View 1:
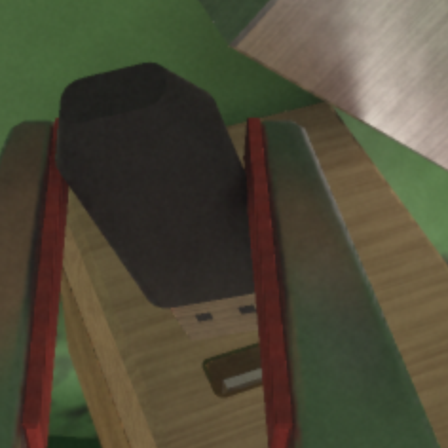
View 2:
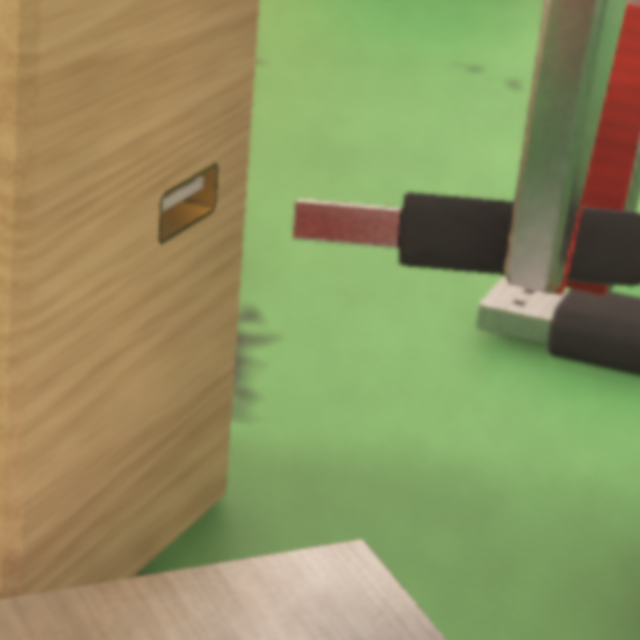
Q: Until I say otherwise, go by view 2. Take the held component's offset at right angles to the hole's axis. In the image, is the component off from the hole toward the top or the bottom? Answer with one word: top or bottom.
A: top
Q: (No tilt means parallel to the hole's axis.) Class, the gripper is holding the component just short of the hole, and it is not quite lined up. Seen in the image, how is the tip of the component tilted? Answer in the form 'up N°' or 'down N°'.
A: down 8°
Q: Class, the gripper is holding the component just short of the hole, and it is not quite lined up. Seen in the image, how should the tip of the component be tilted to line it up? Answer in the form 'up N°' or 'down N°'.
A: up 8°
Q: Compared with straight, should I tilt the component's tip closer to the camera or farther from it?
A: Farther from the camera.
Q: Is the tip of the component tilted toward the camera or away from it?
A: toward
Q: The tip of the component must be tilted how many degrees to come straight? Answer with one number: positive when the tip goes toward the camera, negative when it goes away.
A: -18°
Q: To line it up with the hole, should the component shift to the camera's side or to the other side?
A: the camera's side
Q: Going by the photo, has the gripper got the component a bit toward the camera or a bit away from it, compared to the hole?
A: A bit away from the camera, 3 mm.
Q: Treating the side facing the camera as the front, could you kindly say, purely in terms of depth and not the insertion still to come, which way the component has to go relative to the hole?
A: Toward the front
